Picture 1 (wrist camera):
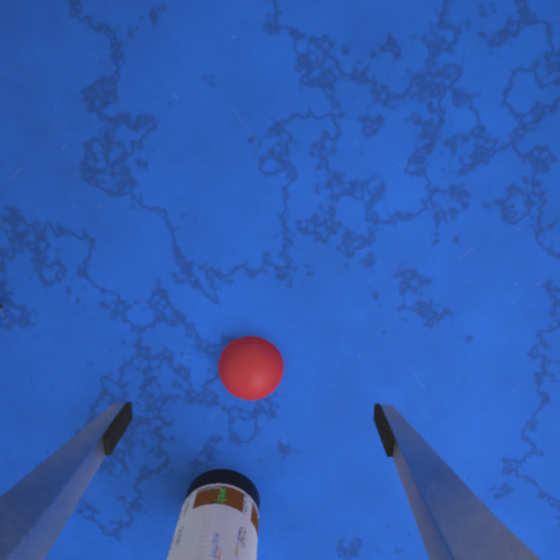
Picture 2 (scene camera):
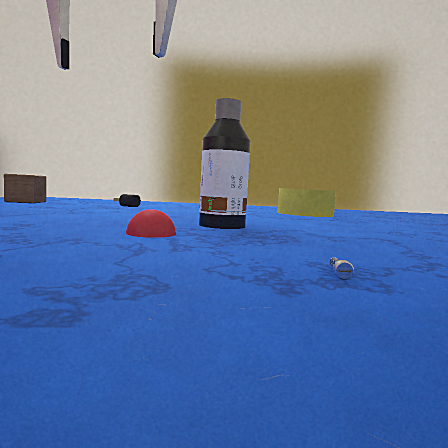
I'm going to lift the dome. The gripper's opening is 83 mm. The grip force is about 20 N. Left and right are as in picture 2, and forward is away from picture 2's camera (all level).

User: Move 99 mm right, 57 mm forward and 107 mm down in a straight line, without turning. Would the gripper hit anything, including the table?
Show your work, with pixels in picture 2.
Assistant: Path of the gripper's tip: (107, 62) to (233, 211)
Height above the table: 129 mm to 22 mm
Nothing is in the way.
Answer: No.
